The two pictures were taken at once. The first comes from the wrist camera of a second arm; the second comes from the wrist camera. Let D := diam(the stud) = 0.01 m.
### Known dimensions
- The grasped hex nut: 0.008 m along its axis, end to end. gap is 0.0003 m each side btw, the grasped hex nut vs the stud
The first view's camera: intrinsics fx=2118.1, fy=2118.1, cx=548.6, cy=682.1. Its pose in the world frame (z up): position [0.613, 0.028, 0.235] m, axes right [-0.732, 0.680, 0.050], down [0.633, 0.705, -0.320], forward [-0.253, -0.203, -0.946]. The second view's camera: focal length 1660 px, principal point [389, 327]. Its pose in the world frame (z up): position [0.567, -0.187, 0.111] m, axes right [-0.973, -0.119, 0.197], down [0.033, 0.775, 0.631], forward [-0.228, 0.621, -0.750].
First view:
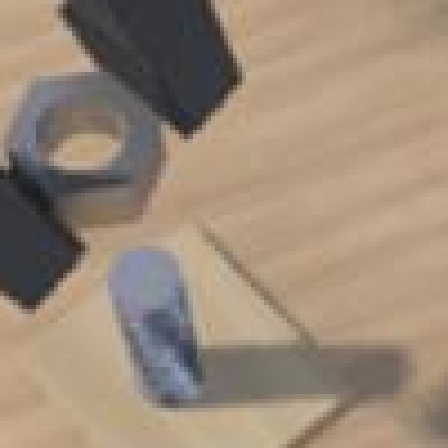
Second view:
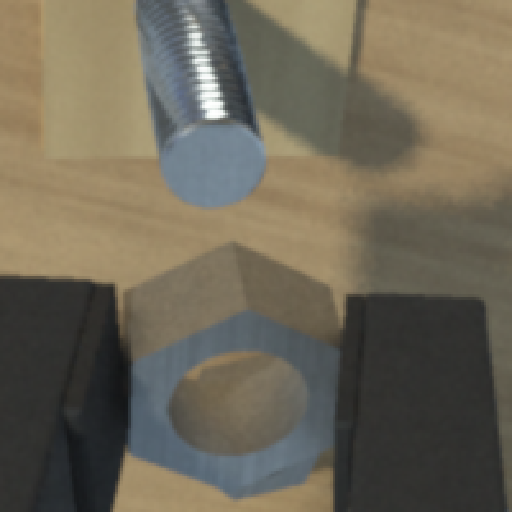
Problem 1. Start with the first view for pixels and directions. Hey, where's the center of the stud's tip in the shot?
[144, 276]

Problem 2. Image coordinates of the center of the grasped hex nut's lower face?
[91, 171]

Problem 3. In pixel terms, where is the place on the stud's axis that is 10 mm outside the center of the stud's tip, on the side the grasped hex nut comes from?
[133, 237]

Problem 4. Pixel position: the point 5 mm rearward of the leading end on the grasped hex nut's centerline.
[85, 148]

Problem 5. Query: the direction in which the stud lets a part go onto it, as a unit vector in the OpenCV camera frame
[-0.05, 0.32, 0.95]

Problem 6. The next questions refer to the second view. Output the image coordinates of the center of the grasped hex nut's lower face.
[223, 332]

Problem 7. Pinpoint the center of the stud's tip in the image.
[214, 167]

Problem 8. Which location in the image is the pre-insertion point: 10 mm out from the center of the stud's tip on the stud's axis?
[228, 231]

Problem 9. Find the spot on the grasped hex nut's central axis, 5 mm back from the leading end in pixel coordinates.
[232, 374]

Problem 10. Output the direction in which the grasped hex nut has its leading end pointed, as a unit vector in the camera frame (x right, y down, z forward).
[-0.20, -0.63, 0.74]

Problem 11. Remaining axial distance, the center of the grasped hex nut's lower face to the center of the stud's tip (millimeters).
25.7 mm

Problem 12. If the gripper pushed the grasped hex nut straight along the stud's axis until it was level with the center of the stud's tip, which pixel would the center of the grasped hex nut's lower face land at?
[188, 152]

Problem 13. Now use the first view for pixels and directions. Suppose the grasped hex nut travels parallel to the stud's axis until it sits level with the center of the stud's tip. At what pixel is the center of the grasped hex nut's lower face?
[121, 279]

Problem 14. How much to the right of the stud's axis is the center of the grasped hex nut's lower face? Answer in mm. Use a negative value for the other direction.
-2.9

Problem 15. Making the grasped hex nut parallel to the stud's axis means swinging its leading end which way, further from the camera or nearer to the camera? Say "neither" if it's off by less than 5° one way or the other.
neither
